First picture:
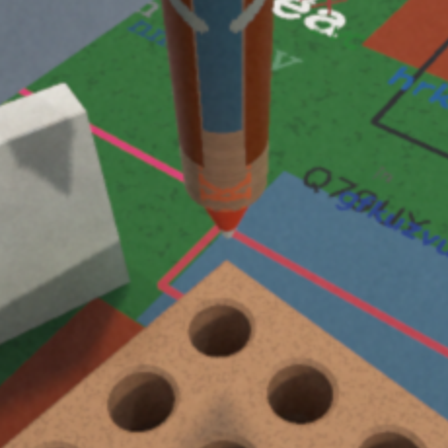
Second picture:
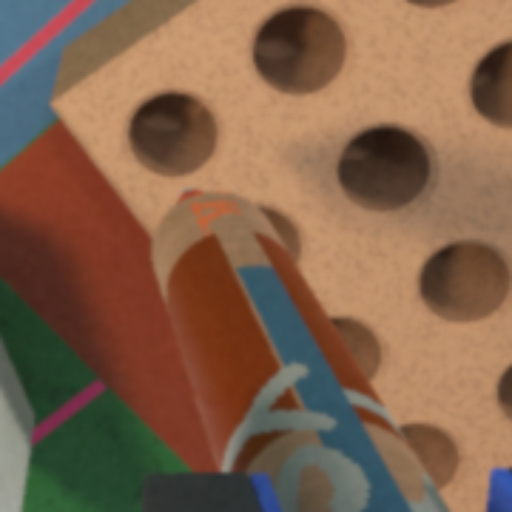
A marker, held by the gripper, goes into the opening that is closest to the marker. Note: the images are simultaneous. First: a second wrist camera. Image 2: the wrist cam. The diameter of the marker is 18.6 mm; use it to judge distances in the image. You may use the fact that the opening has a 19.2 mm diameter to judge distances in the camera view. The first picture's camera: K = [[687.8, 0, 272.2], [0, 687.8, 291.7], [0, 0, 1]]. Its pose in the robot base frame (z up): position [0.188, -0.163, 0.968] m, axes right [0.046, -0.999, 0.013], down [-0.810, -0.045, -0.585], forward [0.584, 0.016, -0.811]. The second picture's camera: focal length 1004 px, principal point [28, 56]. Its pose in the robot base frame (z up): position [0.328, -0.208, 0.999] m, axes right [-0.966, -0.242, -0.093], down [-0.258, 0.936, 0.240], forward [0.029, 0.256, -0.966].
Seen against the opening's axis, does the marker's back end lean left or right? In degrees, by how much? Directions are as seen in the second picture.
right, 6 deg
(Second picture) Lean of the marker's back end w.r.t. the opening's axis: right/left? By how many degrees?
right, 6 deg
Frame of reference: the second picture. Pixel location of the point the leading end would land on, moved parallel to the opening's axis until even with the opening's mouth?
[175, 119]
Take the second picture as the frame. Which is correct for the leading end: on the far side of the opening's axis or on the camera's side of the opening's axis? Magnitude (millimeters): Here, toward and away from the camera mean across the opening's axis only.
camera's side, 4.1 mm
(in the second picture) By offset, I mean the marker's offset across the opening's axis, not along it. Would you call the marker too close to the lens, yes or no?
Yes
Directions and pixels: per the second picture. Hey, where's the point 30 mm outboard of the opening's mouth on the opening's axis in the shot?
[180, 189]
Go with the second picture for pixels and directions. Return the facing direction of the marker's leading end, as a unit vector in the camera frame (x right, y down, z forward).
[-0.02, -0.24, 0.97]
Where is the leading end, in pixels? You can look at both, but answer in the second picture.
[187, 192]
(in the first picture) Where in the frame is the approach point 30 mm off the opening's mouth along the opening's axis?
[213, 266]
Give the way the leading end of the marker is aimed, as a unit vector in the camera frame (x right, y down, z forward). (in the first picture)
[-0.03, 0.49, 0.87]
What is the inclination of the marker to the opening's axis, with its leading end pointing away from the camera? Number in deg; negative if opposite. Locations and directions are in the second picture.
-1
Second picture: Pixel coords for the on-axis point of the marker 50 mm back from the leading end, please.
[256, 343]
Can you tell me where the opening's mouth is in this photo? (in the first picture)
[219, 327]
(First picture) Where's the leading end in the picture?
[227, 235]
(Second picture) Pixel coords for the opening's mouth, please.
[173, 137]
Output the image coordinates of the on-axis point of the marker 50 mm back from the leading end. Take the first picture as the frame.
[221, 86]
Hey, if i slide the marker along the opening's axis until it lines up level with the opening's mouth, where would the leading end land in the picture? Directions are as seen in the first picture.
[233, 326]
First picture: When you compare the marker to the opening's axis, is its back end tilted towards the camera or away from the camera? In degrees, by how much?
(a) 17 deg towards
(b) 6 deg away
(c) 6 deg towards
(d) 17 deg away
c
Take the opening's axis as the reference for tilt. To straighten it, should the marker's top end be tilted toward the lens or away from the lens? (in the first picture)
Away from the lens, 6 degrees.
